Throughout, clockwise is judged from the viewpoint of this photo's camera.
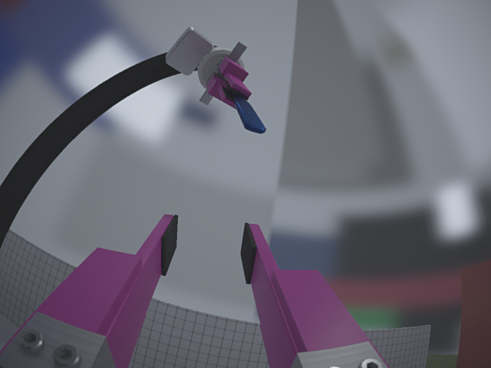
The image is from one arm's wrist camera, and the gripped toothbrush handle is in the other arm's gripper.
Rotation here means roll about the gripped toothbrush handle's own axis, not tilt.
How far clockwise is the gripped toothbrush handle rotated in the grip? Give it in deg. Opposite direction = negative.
-16

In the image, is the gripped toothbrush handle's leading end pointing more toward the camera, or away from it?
Toward
